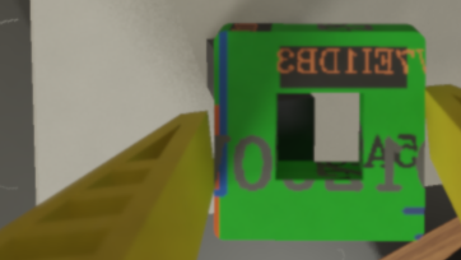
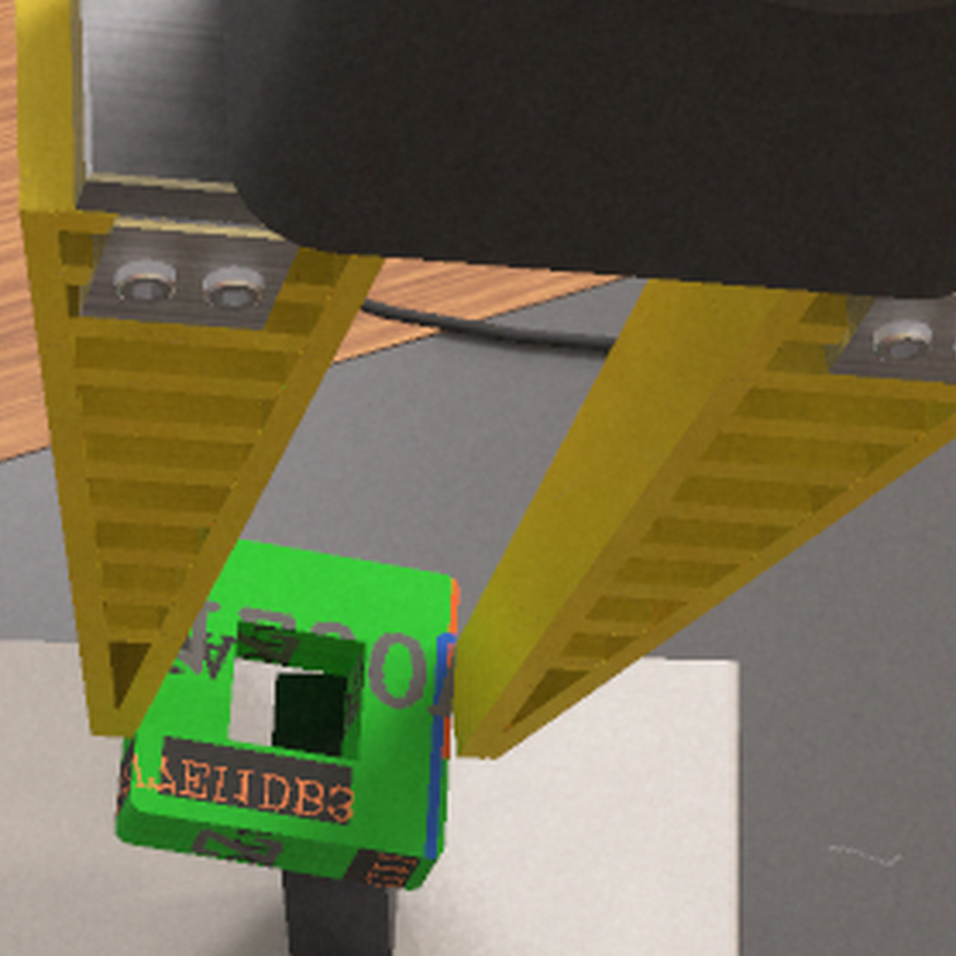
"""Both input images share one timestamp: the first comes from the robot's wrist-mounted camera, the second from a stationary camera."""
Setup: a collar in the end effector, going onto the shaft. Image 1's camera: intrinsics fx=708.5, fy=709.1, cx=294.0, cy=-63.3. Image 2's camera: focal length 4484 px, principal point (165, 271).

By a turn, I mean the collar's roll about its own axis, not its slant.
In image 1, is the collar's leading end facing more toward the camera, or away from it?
Away

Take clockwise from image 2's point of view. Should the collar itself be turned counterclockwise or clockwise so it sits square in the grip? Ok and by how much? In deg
Counterclockwise, 7°

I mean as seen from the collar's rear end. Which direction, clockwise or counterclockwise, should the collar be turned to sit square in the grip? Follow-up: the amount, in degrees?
Counterclockwise, 7°

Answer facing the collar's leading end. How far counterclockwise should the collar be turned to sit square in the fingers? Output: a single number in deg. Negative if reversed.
-7

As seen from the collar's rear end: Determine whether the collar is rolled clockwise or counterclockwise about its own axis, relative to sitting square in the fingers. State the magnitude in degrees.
Clockwise, 7°
